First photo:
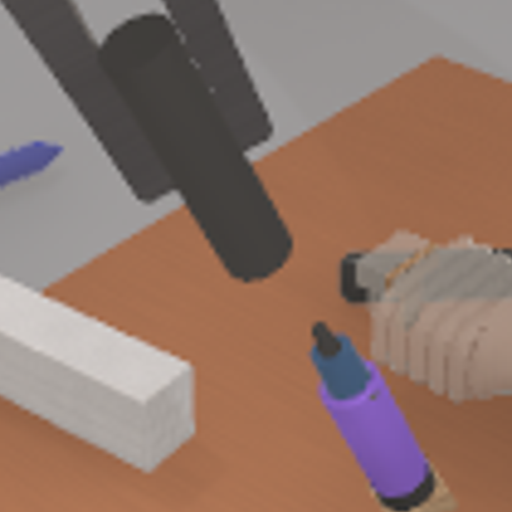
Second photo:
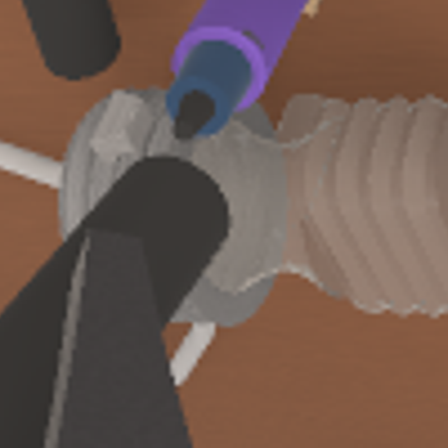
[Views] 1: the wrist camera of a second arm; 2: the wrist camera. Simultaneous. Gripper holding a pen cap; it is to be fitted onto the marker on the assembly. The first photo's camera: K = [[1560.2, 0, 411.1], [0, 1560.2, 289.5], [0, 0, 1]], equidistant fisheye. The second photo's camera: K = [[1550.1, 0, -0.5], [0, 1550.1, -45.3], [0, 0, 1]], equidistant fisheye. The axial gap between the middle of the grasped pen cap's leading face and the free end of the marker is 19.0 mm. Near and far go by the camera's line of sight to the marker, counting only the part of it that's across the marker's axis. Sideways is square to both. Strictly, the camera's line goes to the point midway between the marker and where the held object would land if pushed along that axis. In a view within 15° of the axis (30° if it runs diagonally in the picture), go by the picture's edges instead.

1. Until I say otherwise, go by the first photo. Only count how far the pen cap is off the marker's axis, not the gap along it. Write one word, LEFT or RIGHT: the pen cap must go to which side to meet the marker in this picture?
RIGHT

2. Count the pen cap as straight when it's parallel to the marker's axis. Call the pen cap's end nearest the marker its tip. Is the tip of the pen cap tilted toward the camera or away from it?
away

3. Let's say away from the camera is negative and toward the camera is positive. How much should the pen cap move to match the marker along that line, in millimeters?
+4 mm

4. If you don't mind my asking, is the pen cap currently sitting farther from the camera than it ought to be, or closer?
farther
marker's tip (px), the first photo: x=318, y=327
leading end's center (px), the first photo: x=259, y=253
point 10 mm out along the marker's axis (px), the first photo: x=298, y=291
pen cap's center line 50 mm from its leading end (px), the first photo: x=143, y=55
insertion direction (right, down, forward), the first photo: [0.32, 0.67, 0.67]
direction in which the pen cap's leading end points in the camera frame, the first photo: [0.30, 0.60, 0.74]
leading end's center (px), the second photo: x=173, y=209
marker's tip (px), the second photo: x=183, y=131
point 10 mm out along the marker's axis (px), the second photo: x=158, y=174
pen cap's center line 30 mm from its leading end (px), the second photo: x=51, y=364
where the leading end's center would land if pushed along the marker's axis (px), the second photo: x=219, y=123
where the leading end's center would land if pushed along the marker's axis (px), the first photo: x=298, y=323

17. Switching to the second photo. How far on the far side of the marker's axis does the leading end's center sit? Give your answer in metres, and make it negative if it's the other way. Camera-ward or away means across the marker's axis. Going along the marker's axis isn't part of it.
-0.003

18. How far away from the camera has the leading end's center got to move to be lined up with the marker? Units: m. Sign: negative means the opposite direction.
0.003
